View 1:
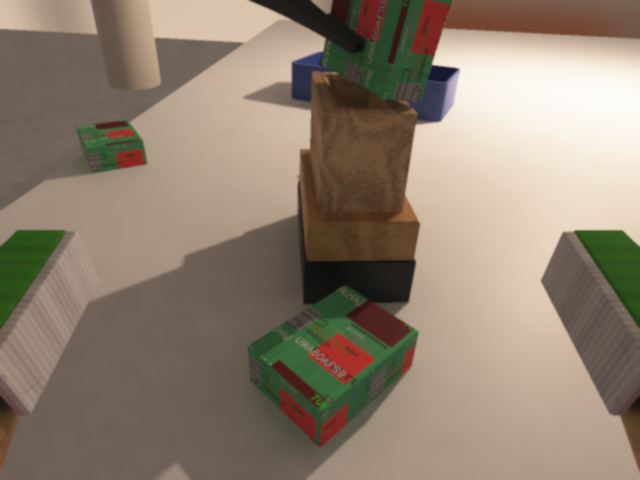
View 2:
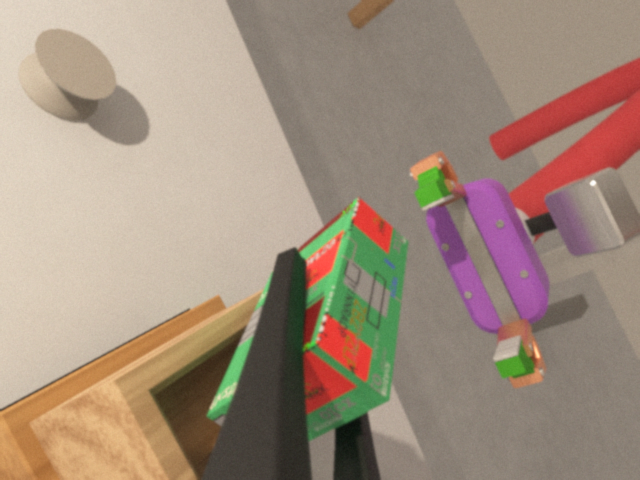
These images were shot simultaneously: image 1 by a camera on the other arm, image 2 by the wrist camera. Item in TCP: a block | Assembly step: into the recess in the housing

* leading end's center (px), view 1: (367, 81)
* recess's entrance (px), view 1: (357, 89)
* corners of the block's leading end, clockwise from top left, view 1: (322, 64), (353, 67), (419, 101), (384, 99)
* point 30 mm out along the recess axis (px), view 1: (362, 22)
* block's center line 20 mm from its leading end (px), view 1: (378, 37)
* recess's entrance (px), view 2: (257, 376)
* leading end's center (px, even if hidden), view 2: (271, 353)
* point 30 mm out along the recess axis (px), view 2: (334, 346)
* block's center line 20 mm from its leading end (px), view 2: (315, 322)
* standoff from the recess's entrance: 5.0 mm
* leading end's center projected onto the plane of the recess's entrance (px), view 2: (260, 357)
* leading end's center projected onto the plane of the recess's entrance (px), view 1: (366, 92)
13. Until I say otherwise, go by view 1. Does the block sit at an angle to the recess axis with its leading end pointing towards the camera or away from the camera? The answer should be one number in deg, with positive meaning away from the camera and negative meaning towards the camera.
-1
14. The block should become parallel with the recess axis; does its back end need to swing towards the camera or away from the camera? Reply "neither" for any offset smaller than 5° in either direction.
neither
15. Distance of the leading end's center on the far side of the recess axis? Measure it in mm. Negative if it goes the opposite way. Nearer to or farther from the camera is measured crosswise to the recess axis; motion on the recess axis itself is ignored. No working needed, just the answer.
-3.7
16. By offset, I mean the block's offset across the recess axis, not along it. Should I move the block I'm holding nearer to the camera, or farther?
I should move it farther.
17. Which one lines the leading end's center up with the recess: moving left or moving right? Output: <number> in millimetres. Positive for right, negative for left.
-4.4
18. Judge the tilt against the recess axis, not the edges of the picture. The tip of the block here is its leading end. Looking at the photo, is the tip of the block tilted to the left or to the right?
To the left.
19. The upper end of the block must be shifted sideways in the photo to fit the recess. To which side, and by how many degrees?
Left, 9°
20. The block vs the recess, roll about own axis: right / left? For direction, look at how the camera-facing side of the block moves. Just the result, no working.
right
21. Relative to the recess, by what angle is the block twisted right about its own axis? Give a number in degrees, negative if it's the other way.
+24
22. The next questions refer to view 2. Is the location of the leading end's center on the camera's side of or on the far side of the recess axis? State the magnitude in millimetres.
3.5 mm to the far side
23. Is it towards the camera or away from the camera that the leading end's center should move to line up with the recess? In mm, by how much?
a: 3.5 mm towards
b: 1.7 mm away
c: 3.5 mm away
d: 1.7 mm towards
a
